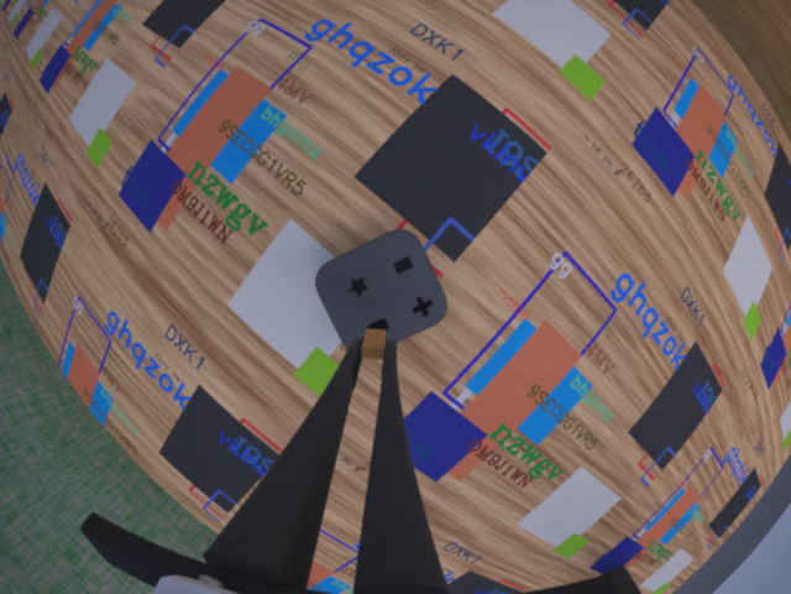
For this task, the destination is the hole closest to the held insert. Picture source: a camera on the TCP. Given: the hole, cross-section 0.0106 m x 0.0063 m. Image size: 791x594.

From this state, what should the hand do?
Swing the held insert's rear end 5° up in the image, pivoting on its tip. Roll it 28° counterclockwise, as seen from its rear end. Then push it straight in.
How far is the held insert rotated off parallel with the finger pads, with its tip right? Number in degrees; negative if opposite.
-2
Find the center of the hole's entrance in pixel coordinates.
x=378, y=327
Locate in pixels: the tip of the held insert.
x=375, y=334
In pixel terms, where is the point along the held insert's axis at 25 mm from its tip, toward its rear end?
x=372, y=353
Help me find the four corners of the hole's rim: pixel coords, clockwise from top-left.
x=366, y=325, x=384, y=317, x=389, y=328, x=371, y=336
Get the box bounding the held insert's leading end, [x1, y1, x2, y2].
[365, 328, 385, 339]
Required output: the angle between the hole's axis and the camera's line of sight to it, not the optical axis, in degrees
13°
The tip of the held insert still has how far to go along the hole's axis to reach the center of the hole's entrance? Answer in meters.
Hard to tell from nearly end-on: roughly 0.0130 to 0.0320 m. A side view would help.
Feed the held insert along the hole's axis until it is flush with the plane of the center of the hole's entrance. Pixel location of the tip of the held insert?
x=378, y=327
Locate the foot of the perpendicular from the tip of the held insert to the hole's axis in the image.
x=375, y=334
